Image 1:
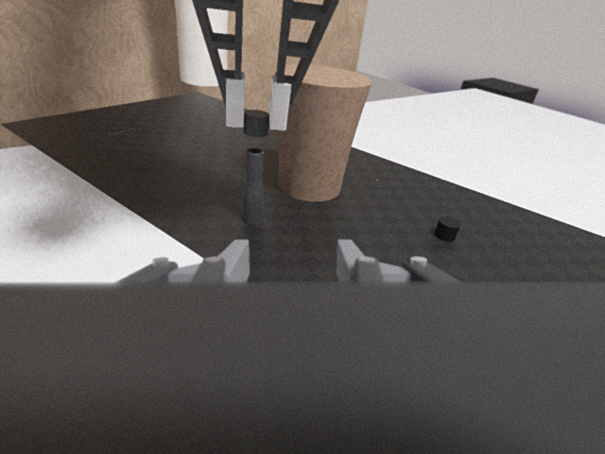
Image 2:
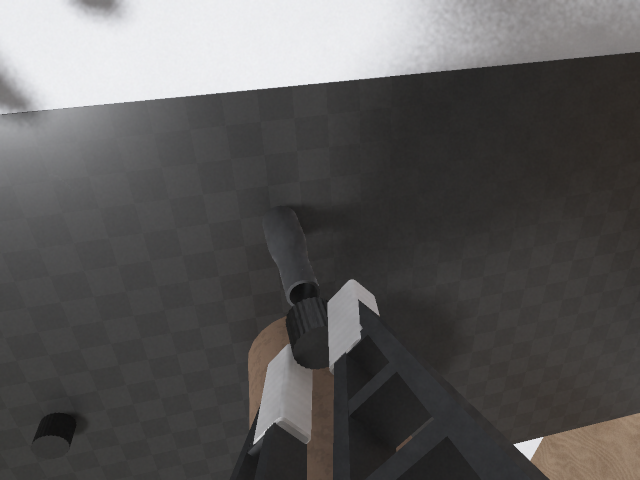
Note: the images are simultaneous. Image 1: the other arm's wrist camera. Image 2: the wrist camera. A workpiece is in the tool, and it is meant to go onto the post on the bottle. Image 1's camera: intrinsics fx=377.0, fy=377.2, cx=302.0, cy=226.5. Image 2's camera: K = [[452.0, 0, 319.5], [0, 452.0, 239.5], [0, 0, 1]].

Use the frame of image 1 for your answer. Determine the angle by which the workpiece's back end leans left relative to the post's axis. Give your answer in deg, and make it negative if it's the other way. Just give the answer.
-1
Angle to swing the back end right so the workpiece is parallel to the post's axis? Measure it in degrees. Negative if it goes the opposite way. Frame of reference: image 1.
-1
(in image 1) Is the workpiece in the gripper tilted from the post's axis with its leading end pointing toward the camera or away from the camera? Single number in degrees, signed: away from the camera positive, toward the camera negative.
-1
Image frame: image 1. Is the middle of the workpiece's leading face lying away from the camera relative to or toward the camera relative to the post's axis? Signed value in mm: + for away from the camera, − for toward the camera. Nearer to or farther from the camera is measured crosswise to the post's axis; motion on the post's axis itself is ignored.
+0.1
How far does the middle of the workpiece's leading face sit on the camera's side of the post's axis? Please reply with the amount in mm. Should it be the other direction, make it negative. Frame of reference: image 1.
-0.1
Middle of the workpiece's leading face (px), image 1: (255, 133)
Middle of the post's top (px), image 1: (255, 150)
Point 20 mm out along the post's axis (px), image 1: (256, 117)
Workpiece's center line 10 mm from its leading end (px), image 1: (256, 116)
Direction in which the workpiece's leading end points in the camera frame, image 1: [-0.12, 0.84, 0.53]
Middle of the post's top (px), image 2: (303, 295)
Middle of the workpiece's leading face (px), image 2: (311, 318)
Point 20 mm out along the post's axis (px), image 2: (318, 340)
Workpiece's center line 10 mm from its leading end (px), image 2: (319, 343)
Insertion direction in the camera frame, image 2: [-0.22, -0.47, 0.86]
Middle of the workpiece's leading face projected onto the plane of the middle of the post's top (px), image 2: (303, 295)
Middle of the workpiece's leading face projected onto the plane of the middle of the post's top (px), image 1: (255, 150)
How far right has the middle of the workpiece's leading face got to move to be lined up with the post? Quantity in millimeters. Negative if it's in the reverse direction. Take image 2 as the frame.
-0.1
